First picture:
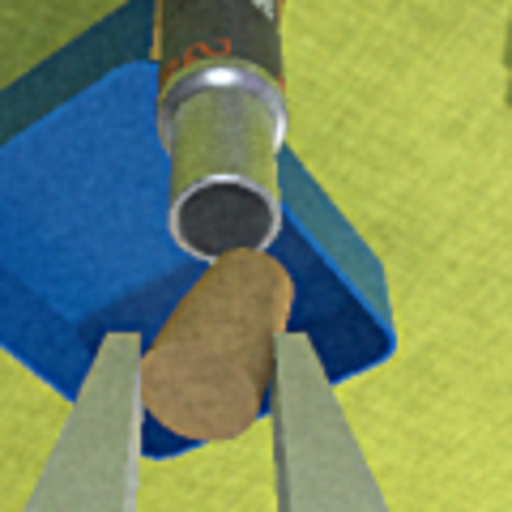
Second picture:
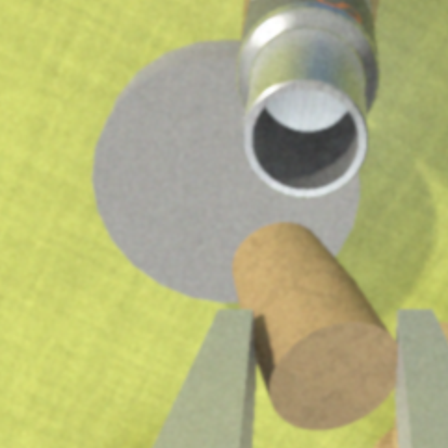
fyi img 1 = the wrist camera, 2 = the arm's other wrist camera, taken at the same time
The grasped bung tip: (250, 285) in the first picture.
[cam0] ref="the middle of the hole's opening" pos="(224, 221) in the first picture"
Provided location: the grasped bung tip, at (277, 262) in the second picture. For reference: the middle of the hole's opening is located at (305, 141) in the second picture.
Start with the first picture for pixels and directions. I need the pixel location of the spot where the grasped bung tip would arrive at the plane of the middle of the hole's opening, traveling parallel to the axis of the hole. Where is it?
(246, 184)
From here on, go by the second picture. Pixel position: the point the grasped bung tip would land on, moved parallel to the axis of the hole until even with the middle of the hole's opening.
(283, 188)
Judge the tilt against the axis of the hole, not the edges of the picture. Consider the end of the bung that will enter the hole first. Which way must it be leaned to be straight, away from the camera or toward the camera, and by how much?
Away from the camera, 6°
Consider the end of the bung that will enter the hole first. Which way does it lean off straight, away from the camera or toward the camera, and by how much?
Toward the camera, 6°
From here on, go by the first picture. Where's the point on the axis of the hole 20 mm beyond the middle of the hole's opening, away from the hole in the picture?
(225, 289)
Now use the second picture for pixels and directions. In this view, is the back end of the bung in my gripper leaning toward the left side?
No
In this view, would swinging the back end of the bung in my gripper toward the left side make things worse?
No
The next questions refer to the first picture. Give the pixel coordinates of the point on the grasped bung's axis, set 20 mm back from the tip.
(216, 354)
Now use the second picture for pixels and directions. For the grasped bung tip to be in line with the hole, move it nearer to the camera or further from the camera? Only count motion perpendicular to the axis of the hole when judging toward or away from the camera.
Nearer
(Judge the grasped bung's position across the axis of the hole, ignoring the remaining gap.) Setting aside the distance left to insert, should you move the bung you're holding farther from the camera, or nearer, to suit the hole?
Nearer
